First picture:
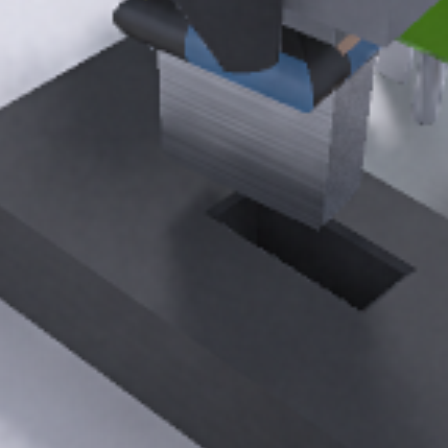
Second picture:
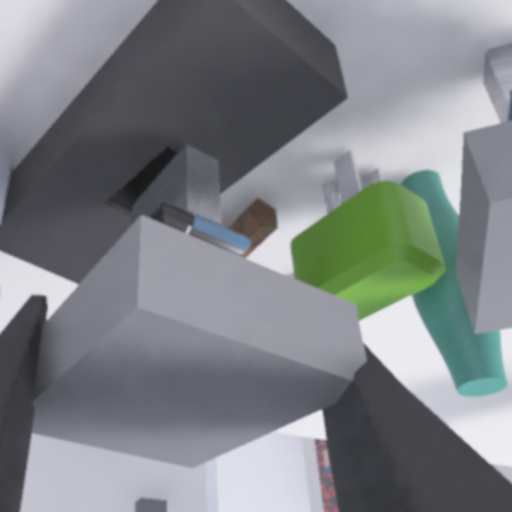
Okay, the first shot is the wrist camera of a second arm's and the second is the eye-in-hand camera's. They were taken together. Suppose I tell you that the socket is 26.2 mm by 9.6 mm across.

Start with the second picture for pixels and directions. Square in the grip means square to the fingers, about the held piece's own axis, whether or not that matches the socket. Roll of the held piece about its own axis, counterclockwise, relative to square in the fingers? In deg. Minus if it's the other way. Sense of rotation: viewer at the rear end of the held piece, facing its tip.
-29
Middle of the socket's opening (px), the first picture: (309, 240)
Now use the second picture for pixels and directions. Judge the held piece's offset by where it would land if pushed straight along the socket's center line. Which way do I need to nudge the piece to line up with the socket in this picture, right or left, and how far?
Left, 6.0 mm
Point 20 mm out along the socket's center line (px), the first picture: (321, 117)
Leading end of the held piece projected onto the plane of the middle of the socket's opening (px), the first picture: (257, 208)
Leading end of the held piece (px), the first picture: (259, 176)
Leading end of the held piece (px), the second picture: (173, 181)
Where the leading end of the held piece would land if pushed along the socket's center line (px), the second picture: (173, 166)
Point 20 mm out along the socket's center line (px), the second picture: (149, 243)
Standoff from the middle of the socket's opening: 5.5 mm
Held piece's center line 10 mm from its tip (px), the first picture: (261, 114)
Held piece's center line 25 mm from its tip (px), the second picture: (173, 259)
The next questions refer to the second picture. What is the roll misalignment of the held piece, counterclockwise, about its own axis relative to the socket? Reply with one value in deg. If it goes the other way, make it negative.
7
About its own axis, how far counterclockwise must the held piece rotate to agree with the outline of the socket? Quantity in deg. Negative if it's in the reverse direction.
-7
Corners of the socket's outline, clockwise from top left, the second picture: (108, 202), (167, 149), (196, 167), (135, 217)
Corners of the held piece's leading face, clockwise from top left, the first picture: (166, 158), (204, 126), (354, 194), (318, 230)
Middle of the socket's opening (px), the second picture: (150, 185)
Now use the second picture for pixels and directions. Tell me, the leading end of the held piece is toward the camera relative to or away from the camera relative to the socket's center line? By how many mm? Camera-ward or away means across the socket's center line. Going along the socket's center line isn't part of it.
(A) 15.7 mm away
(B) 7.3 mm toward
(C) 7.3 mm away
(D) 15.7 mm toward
B
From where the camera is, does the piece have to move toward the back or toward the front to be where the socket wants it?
back
